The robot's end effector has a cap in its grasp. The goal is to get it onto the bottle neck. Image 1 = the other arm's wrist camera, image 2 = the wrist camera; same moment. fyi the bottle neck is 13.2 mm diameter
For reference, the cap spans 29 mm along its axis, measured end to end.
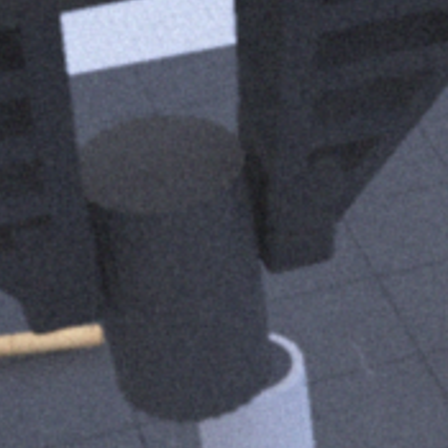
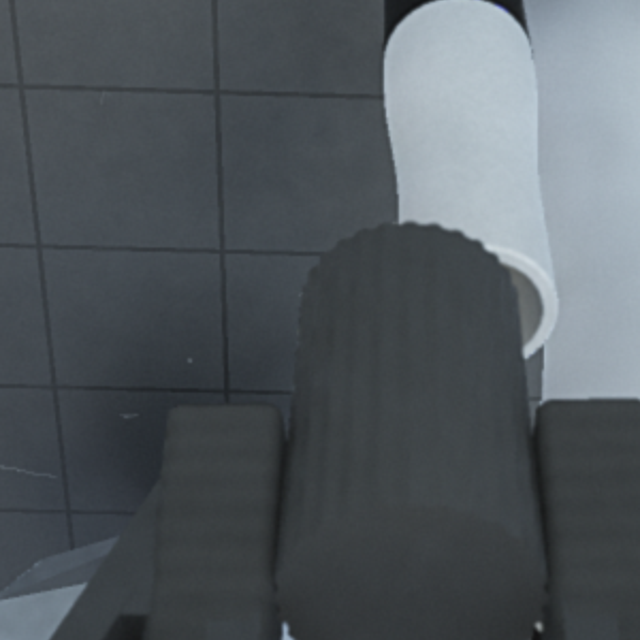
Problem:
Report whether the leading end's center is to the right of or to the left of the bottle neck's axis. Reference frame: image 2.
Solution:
Left

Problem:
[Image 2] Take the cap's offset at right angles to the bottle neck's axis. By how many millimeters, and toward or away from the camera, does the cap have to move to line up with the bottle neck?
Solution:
1 mm away from the camera.

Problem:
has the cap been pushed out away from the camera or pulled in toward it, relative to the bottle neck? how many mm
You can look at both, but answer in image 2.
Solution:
pulled in toward the camera, 1 mm
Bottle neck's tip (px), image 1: (246, 365)

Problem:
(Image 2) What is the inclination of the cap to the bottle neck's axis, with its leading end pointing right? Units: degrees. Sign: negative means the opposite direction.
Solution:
1
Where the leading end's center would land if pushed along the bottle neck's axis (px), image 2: (409, 303)
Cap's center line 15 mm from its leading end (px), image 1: (177, 266)
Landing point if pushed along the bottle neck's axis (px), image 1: (196, 373)
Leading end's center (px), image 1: (195, 369)
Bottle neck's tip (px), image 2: (478, 312)

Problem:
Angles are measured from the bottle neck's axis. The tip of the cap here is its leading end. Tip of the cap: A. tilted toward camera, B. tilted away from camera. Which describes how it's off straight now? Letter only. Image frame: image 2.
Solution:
A
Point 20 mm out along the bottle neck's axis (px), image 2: (493, 489)
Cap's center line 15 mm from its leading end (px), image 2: (410, 443)
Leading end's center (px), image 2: (409, 307)
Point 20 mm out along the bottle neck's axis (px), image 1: (224, 221)
